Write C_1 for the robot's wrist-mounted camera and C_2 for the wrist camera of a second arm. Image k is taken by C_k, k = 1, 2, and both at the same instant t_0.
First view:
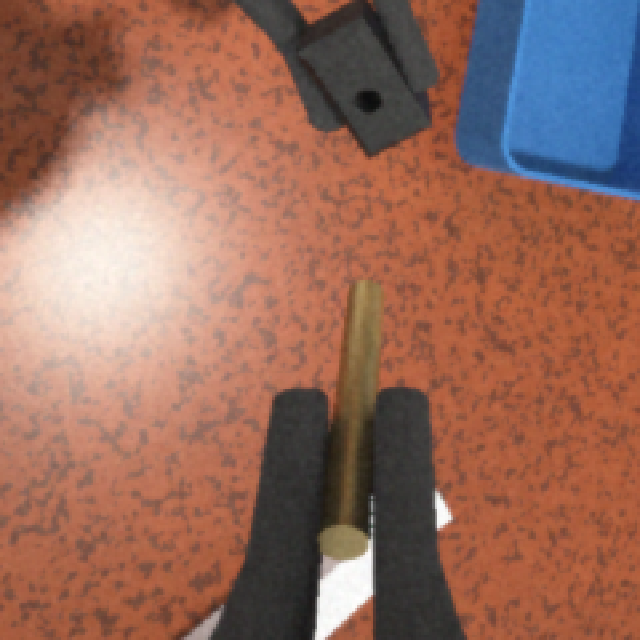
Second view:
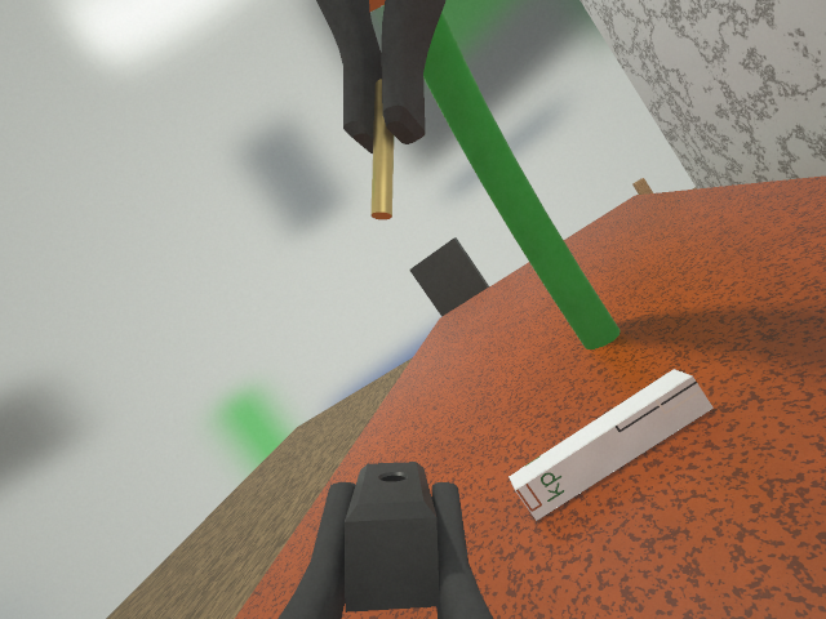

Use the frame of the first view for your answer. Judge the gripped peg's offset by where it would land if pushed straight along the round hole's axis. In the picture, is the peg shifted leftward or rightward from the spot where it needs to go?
It's shifted rightward.
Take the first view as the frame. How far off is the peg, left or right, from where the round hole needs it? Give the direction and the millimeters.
1.1 mm right
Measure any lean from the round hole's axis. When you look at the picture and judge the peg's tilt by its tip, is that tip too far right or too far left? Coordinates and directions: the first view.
The tip is too far right.
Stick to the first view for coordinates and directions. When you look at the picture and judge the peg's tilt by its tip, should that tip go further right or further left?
The tip should go further left.
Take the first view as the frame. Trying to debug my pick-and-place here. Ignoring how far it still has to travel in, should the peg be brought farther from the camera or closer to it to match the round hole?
Farther
